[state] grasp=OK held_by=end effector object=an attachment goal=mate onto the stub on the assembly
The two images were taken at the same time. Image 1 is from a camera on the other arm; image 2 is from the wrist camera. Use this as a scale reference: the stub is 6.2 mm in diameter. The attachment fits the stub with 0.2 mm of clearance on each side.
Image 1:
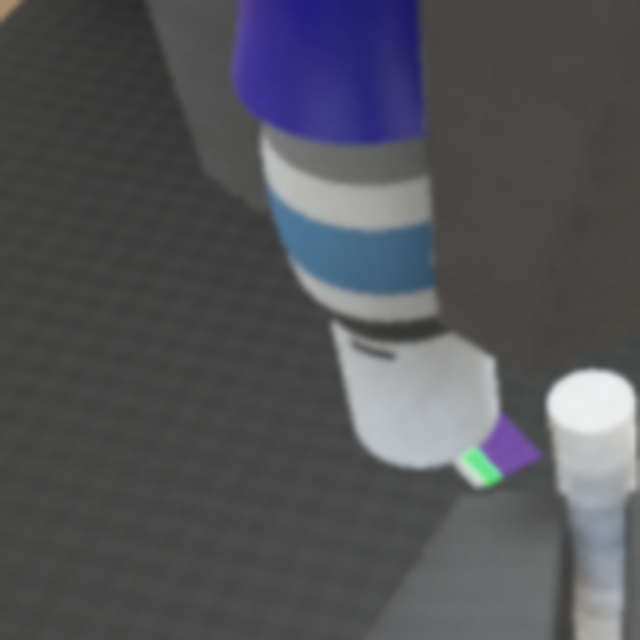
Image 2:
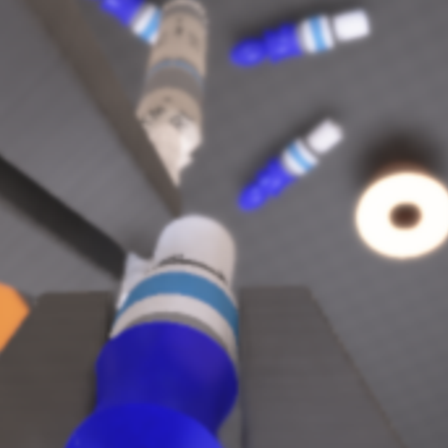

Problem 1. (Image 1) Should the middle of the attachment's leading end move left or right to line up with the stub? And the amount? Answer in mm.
12.0 mm right
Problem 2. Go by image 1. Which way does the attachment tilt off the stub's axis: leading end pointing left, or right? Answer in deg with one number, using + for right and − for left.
-2
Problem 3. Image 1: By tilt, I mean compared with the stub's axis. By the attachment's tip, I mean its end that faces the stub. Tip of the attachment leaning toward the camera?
No
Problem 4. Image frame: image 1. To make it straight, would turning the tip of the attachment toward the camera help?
Yes
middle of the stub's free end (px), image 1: x=591, y=401
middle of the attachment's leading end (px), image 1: x=426, y=414
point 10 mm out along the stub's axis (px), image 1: x=582, y=300
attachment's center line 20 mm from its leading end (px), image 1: x=393, y=207
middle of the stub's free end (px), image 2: x=141, y=308
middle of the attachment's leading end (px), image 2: x=196, y=250
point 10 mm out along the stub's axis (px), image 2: x=136, y=348
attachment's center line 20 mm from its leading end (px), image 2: x=178, y=328
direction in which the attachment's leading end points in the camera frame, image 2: [0.06, -0.44, 0.89]
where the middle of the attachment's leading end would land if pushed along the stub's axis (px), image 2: x=196, y=248
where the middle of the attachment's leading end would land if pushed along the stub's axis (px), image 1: x=428, y=419
